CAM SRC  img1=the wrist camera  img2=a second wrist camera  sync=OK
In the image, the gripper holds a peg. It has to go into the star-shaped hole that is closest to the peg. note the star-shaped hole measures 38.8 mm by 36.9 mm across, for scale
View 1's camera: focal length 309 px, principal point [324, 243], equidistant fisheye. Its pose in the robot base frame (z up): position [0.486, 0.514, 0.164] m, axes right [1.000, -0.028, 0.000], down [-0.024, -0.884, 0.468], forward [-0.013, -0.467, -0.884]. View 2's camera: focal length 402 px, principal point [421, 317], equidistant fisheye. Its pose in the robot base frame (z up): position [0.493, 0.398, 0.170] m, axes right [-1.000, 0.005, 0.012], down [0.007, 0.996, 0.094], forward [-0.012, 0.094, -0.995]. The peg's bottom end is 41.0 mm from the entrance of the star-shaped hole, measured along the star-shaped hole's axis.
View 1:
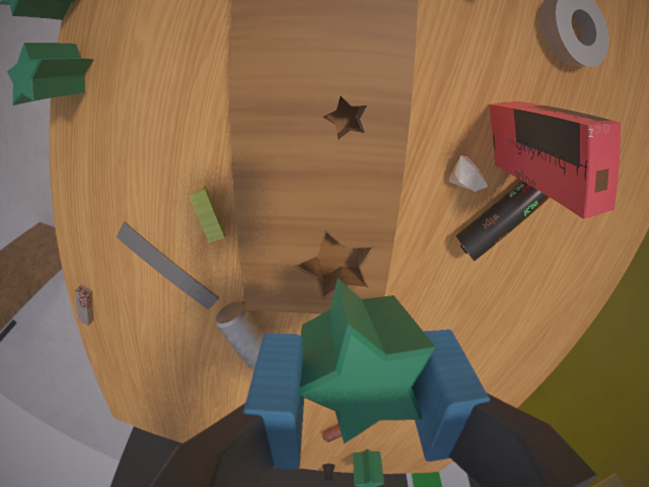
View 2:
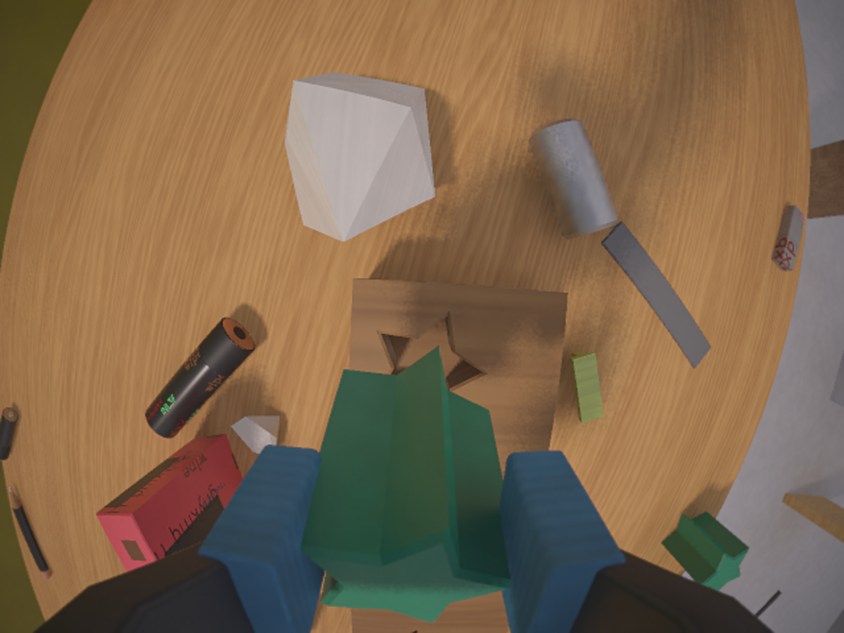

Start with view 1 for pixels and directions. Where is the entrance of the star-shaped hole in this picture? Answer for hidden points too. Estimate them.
[337, 268]

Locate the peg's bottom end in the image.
[352, 323]

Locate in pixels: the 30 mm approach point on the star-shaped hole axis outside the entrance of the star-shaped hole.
[339, 305]

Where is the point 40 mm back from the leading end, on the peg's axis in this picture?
[365, 374]

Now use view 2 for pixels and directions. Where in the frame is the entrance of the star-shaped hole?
[425, 370]

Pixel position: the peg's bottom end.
[410, 406]

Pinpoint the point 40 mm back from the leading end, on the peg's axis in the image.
[405, 544]

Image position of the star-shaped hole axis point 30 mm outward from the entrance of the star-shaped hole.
[428, 394]

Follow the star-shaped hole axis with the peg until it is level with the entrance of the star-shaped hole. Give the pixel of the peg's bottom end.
[412, 369]

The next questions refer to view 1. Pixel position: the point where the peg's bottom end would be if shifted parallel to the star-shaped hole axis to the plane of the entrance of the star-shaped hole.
[346, 268]

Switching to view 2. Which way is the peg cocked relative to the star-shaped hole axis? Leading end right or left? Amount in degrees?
right, 1°

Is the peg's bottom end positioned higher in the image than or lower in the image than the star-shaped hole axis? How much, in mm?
0 mm

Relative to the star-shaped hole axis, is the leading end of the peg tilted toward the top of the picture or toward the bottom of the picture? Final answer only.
up

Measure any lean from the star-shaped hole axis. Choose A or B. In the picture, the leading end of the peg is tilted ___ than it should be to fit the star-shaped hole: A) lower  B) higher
B

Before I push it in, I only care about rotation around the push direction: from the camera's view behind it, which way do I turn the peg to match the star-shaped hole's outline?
Clockwise

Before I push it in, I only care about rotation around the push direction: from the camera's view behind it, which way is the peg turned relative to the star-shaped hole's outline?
Counterclockwise

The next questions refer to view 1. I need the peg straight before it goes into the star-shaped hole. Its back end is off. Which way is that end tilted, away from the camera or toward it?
Toward the camera.

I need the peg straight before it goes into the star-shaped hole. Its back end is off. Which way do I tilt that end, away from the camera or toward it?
Away from the camera.

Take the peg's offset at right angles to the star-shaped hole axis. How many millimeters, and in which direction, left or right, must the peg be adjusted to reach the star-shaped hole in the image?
5 mm, left

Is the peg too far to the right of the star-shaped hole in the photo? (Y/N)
Y
